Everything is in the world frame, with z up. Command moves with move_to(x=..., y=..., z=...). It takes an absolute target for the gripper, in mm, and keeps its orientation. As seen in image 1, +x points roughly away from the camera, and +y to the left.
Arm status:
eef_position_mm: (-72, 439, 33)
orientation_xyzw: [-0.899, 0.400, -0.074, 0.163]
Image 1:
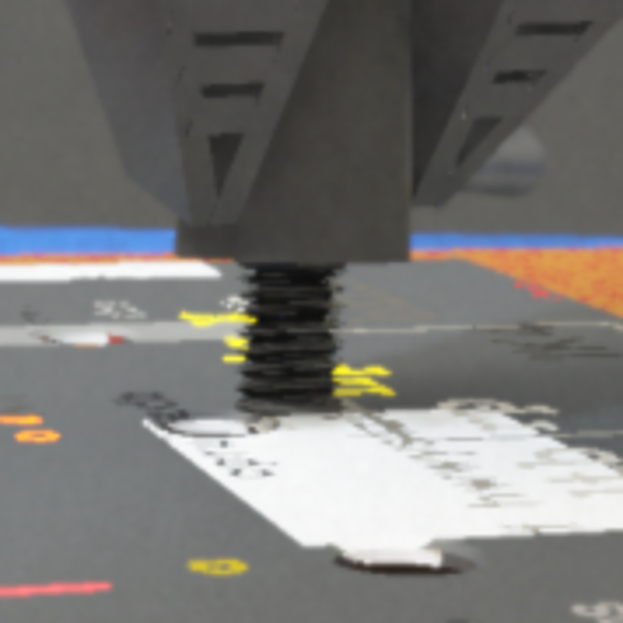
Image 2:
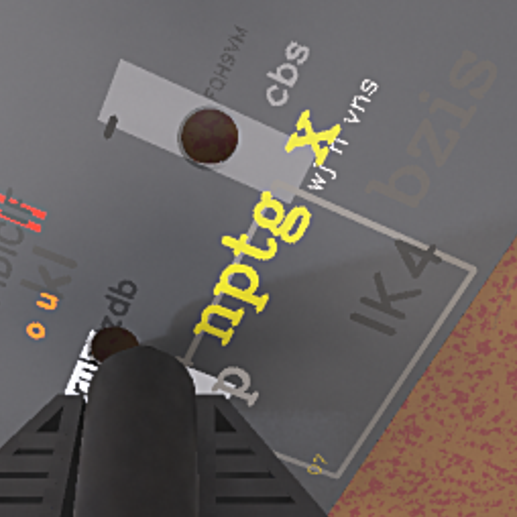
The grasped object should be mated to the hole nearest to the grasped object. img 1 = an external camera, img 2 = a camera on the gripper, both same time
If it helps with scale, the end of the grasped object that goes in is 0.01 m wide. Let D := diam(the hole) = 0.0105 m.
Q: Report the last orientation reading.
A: [-0.899, 0.400, -0.074, 0.163]
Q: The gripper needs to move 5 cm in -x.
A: move_to(x=-122, y=439, z=33)
